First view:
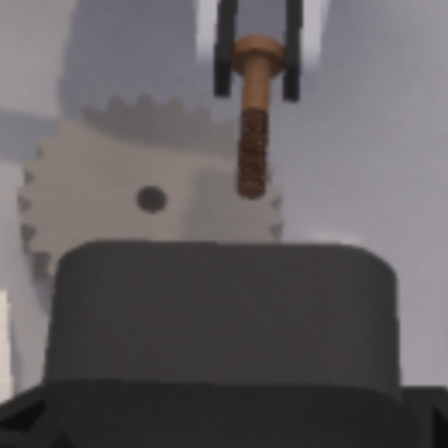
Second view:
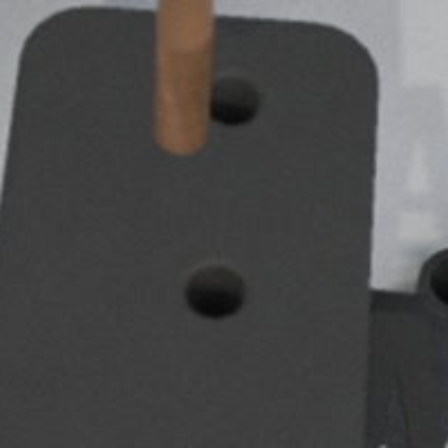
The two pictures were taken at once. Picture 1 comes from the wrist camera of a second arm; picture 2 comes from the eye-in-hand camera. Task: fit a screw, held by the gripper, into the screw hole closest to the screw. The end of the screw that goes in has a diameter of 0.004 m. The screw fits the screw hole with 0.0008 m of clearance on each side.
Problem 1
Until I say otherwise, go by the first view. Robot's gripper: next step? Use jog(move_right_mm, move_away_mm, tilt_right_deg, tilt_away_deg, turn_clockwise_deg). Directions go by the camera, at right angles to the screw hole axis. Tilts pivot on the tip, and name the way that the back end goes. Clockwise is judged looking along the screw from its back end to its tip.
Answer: jog(3.6, -1.3, 0, 0, 0)
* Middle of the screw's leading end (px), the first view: [250, 192]
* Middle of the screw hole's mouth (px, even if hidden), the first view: [274, 347]
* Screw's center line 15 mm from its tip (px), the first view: [255, 97]
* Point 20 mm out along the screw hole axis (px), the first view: [278, 203]
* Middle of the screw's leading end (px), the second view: [181, 132]
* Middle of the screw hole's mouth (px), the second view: [215, 289]
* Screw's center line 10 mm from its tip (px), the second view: [184, 48]
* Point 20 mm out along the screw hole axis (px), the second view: [226, 163]
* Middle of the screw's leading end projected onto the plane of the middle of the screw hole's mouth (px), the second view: [176, 277]
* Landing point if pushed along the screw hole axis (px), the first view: [244, 349]
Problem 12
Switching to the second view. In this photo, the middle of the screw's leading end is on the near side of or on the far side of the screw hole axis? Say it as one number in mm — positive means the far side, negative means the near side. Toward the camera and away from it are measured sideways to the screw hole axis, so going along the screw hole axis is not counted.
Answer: 1.0
